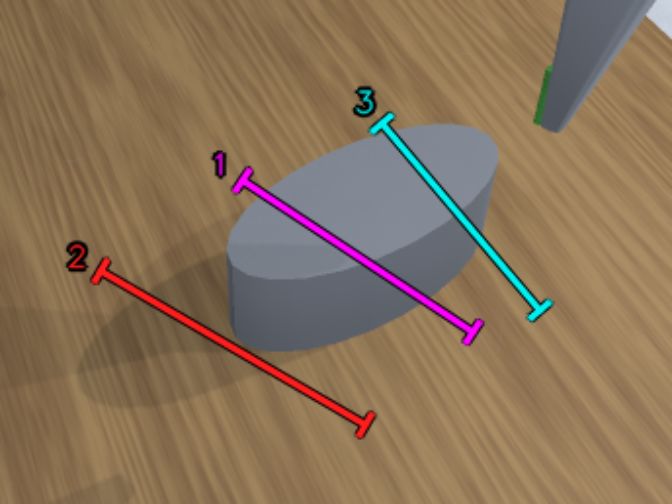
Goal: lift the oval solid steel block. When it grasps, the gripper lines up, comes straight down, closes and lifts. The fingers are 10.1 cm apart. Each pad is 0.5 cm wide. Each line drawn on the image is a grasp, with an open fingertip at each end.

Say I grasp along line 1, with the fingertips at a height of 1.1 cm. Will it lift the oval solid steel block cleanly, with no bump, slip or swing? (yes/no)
yes
